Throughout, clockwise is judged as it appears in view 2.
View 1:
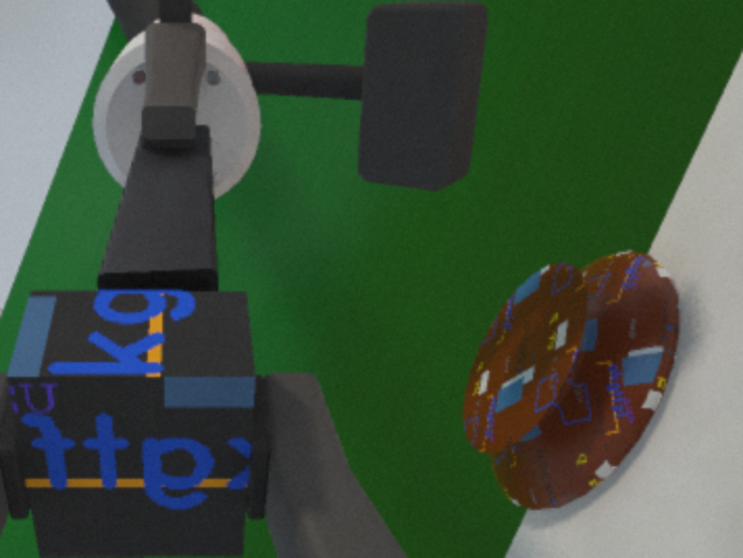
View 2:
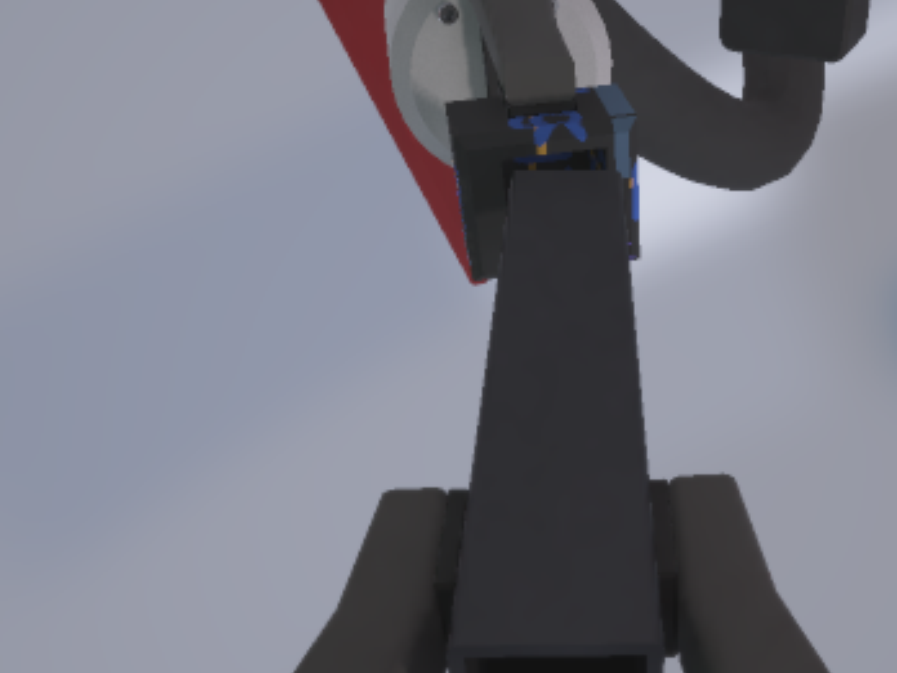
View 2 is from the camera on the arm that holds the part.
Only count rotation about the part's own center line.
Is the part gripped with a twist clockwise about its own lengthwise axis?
yes
